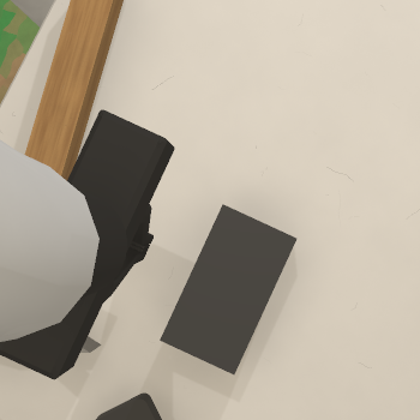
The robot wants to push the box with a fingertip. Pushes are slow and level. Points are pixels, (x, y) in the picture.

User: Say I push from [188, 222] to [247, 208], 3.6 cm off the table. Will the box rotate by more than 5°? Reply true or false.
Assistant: true
